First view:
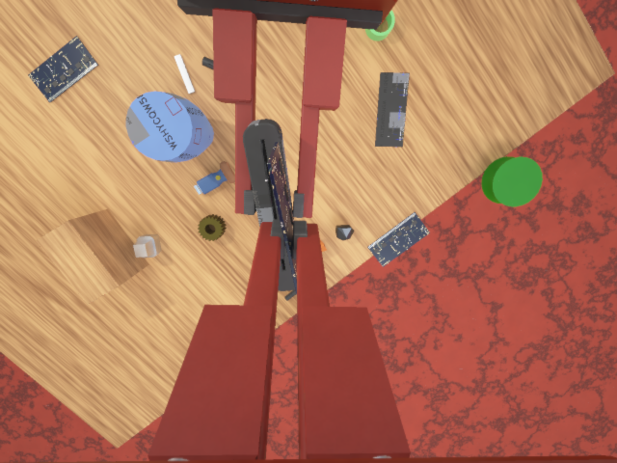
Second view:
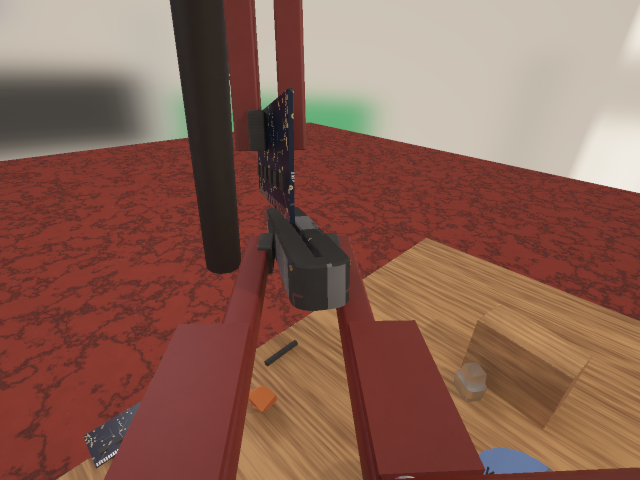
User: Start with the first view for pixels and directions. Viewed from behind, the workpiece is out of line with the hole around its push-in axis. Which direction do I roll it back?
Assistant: Clockwise

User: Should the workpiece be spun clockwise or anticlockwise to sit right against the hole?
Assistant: clockwise

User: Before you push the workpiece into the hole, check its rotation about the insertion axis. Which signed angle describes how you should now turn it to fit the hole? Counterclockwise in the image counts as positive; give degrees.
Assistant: -3°

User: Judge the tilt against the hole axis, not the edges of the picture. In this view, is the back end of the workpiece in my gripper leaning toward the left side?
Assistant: Yes

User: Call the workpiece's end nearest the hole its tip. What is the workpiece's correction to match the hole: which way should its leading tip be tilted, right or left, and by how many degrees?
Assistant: Left, 2 degrees

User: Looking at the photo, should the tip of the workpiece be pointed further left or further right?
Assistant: It should be pointed further left.

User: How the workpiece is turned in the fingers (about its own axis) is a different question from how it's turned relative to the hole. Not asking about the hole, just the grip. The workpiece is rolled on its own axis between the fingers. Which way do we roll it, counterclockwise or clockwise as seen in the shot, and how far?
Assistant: Clockwise, 12°

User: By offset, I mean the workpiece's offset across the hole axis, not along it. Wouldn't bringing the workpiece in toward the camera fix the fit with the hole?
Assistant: No

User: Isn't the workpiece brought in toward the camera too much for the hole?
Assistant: Yes

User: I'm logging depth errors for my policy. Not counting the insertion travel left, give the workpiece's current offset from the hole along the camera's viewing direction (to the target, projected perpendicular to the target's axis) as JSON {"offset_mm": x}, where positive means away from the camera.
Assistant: {"offset_mm": -3.3}

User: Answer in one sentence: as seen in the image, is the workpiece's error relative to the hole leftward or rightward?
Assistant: Its error is rightward.

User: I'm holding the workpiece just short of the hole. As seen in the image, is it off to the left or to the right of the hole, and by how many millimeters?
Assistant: To the right, 10.8 mm
